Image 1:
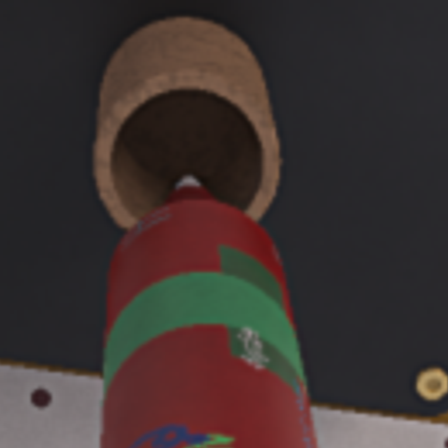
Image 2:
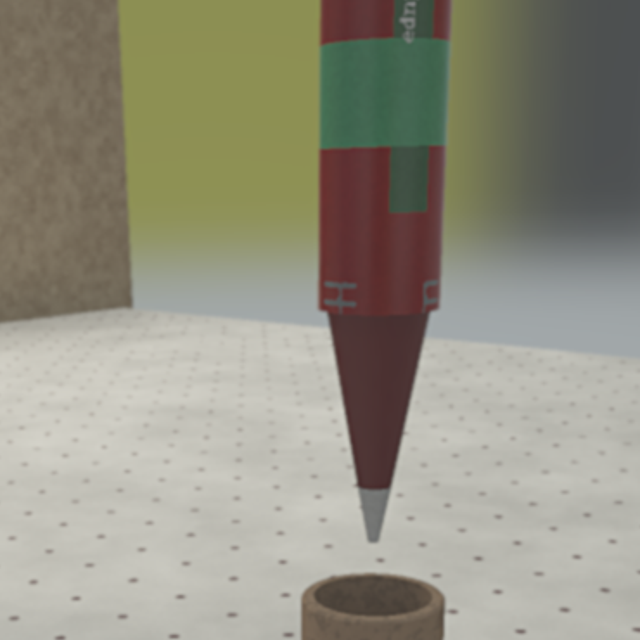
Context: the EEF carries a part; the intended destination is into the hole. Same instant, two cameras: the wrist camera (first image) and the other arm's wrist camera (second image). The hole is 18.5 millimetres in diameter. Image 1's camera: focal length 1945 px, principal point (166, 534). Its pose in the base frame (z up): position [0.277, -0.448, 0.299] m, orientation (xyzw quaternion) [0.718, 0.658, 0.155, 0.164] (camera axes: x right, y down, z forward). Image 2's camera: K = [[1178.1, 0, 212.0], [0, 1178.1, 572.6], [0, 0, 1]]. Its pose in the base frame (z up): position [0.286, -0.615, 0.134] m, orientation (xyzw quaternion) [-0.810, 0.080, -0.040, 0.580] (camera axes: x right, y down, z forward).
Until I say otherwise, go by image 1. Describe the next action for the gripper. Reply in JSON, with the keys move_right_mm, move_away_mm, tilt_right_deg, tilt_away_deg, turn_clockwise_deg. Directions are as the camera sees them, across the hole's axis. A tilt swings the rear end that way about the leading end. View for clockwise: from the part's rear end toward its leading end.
{"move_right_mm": 0.0, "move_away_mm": 0.1, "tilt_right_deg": 0, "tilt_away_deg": 0, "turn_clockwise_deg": 0}
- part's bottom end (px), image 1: (188, 184)
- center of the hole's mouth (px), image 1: (187, 164)
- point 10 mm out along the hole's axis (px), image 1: (188, 188)
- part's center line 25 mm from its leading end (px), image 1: (193, 252)
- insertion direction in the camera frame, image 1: [-0.01, -0.44, 0.90]
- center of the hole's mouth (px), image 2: (372, 595)
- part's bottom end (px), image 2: (373, 541)
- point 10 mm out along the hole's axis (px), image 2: (373, 533)
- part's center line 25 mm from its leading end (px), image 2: (376, 378)
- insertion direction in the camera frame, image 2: [0.03, 0.95, 0.32]
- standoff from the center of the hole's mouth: 0.88 cm
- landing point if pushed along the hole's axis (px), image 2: (372, 595)
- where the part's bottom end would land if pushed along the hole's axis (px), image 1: (187, 164)
